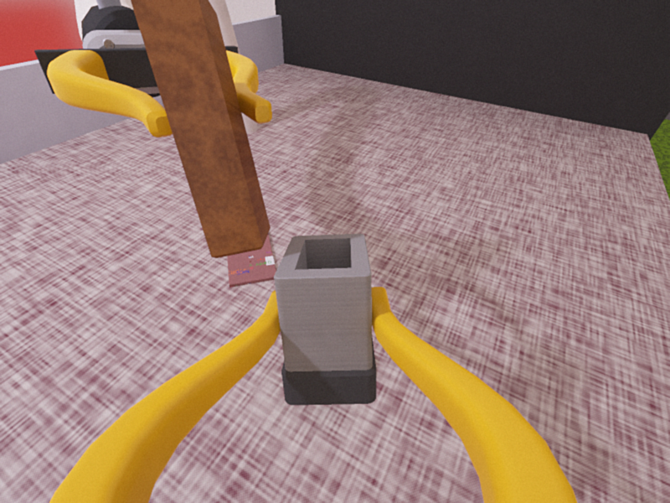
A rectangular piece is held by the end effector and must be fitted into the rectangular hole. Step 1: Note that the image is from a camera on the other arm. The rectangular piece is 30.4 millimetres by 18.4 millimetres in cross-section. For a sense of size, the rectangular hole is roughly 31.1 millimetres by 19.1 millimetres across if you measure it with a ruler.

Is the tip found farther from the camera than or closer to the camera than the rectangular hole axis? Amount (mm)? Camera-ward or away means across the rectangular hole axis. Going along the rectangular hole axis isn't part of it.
Farther, 13.3 mm

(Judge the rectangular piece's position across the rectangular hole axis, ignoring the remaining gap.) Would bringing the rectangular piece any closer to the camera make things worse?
No

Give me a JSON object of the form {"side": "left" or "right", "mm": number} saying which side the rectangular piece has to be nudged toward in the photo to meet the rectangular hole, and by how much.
{"side": "right", "mm": 30.2}

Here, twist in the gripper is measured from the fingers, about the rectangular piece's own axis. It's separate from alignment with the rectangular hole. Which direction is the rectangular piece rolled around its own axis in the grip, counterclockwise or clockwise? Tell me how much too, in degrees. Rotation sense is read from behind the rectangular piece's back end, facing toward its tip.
Clockwise, 27°

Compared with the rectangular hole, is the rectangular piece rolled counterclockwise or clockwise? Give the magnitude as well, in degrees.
Counterclockwise, 7°

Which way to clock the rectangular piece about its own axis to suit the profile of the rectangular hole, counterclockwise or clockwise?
Clockwise

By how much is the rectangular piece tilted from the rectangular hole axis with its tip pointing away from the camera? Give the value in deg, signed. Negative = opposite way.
-5

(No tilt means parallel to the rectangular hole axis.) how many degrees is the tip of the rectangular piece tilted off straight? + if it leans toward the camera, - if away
+5°

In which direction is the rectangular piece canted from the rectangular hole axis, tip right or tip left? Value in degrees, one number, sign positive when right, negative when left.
7

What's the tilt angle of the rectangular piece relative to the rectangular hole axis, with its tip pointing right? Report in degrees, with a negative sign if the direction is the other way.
7

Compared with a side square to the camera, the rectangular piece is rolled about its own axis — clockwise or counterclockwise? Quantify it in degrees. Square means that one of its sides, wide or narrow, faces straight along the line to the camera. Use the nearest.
Clockwise, 12°

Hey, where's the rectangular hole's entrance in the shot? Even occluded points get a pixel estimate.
(325, 252)

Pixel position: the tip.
(244, 243)

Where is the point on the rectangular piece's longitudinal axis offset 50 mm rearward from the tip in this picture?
(207, 109)

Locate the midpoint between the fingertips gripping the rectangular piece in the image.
(217, 119)

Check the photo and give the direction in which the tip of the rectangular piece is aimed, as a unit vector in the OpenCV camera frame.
[0.18, 0.94, 0.30]

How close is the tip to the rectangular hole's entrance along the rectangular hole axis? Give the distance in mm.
2.1 mm

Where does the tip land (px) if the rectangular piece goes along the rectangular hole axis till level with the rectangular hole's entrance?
(245, 248)
